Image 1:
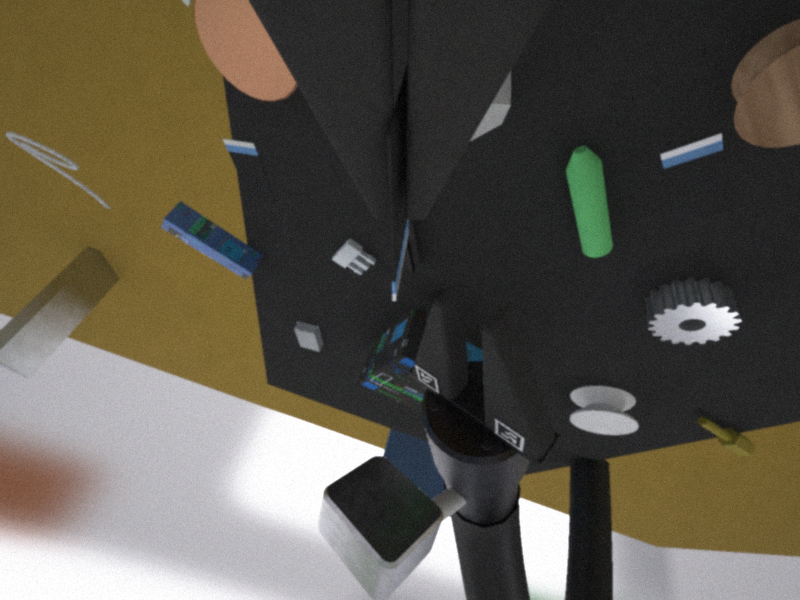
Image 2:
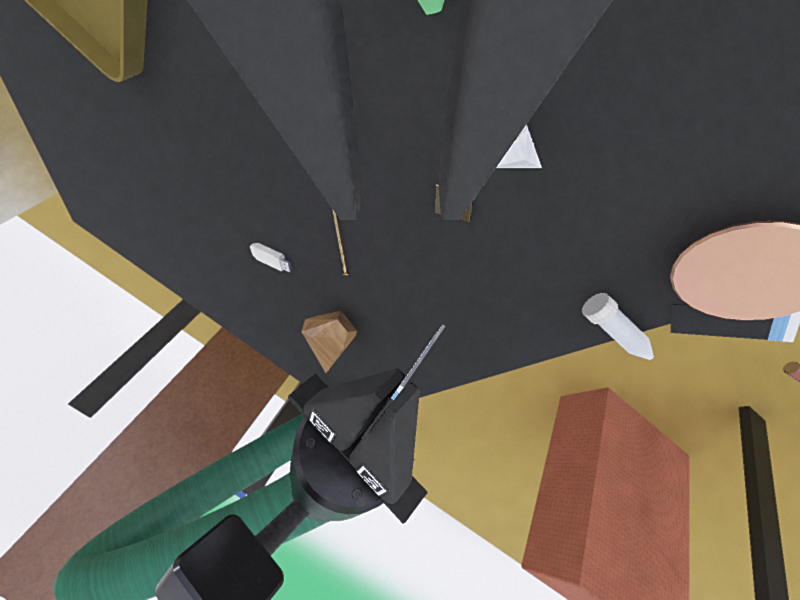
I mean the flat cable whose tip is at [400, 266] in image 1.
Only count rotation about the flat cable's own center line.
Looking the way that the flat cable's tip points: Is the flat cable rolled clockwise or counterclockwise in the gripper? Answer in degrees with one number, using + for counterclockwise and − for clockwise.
-9
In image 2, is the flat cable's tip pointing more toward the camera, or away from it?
Toward
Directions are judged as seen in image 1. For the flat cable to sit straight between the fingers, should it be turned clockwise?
No
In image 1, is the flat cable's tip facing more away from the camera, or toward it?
Away
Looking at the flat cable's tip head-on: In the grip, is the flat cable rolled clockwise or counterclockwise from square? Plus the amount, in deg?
9° counterclockwise
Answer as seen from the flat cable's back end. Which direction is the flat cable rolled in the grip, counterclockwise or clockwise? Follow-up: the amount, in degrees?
9° clockwise
